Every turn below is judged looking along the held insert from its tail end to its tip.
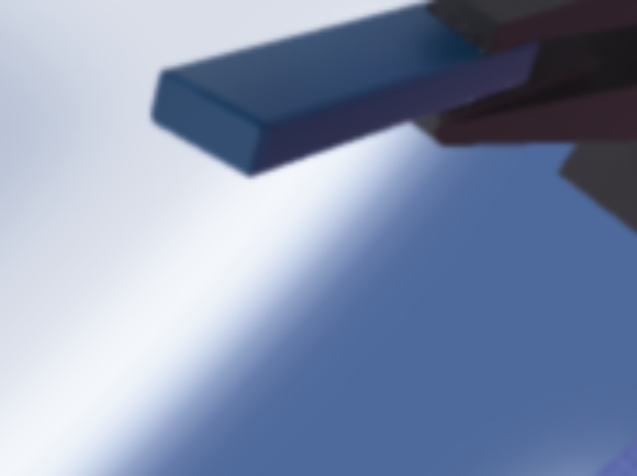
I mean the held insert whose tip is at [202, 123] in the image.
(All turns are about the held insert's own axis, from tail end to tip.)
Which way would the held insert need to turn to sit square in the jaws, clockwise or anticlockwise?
anticlockwise

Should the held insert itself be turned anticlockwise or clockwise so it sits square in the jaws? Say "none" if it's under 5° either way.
anticlockwise
